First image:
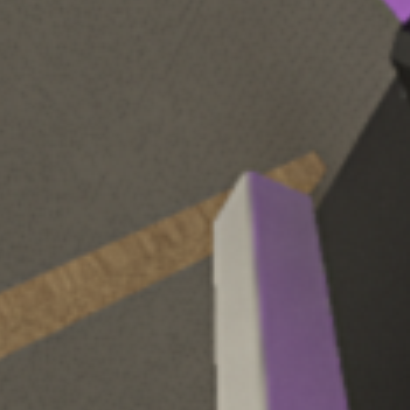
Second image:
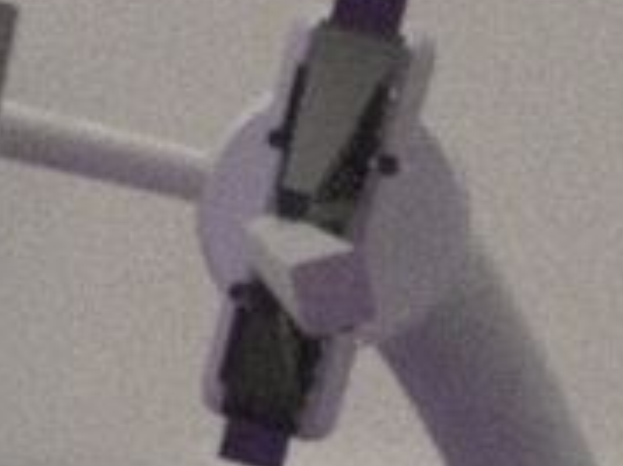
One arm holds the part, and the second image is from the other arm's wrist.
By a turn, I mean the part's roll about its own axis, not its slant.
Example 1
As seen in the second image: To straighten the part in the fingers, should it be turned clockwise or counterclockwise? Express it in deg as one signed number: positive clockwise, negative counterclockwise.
+28
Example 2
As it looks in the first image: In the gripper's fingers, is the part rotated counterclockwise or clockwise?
clockwise
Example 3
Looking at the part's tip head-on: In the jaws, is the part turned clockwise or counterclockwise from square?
counterclockwise
